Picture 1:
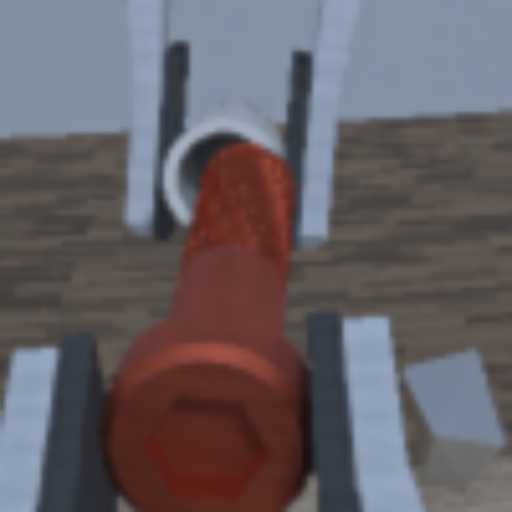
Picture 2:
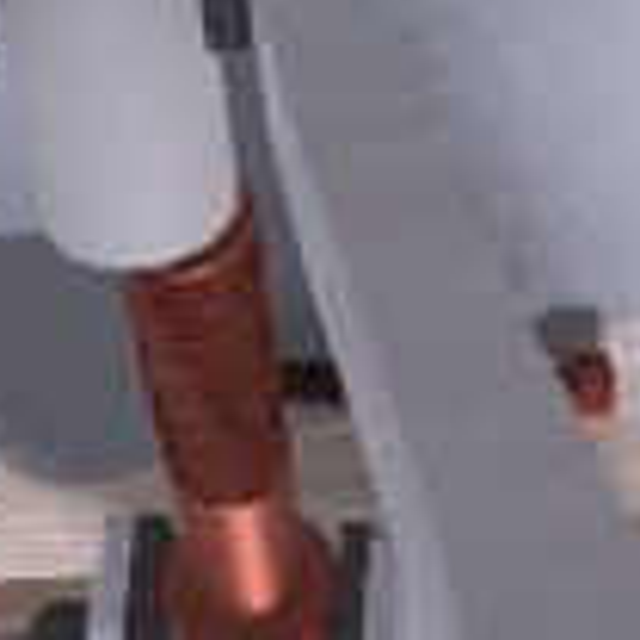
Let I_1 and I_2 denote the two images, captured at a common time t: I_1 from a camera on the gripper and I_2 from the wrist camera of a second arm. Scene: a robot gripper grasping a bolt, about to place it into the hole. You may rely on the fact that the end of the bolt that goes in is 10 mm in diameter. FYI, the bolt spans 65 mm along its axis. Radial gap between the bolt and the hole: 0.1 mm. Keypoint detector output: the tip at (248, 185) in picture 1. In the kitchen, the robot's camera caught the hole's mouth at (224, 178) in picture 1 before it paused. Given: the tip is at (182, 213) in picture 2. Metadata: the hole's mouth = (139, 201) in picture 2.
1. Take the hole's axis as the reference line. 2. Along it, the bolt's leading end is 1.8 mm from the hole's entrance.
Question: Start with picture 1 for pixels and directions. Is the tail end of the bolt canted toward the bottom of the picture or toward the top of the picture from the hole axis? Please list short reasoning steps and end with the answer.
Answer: Tip at (248, 185)
50 mm back along its center line: (219, 369)
If it were straight, that would be at (235, 240)
The difference has a component of 131.7 px toward the bottom of the picture
At about 12.74 px/mm, that's 131.7 / 12.74 = 10.3 mm
Its tail end leans asin(10.3 / 50) = 12° that way, so its tip points toward the top of the picture
Final answer: down

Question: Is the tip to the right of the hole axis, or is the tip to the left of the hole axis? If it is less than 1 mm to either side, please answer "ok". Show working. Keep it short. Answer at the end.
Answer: Tip at (248, 185), hole at (224, 178)
Gap along the axis ≈ 1.8 mm
Pushed straight in, it lands at (248, 184)
Its miss has a component of 24.4 px right
Scale that way ≈ 9.38 px/mm
Offset = 24.4 / 9.38 = 2.6 mm
Final answer: right

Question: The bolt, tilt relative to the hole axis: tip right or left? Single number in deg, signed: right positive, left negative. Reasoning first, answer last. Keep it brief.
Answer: Tip at (248, 185)
50 mm back along its center line: (219, 369)
If it were straight, that would be at (235, 240)
The difference has a component of 17.2 px left
At about 12.97 px/mm, that's 17.2 / 12.97 = 1.3 mm
Its tail end leans asin(1.3 / 50) = 1° that way, so its tip points right
Final answer: +1

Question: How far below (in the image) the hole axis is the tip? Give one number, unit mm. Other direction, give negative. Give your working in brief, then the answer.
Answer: Tip at (248, 185), hole at (224, 178)
Gap along the axis ≈ 1.8 mm
Pushed straight in, it lands at (248, 184)
Its miss has a component of 5.7 px toward the bottom of the picture
Scale that way ≈ 9.33 px/mm
Offset = 5.7 / 9.33 = 0.6 mm
Final answer: +0.6
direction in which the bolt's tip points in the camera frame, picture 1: [0.01, -0.16, 0.99]
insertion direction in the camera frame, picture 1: [-0.01, 0.04, 1.00]
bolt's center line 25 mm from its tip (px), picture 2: (216, 400)
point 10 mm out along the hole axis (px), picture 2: (158, 307)
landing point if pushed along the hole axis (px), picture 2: (179, 193)

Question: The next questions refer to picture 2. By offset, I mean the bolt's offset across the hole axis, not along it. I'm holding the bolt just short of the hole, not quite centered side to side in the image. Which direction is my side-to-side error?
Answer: Rightward.

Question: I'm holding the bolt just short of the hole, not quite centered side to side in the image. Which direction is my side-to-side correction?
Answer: Leftward.
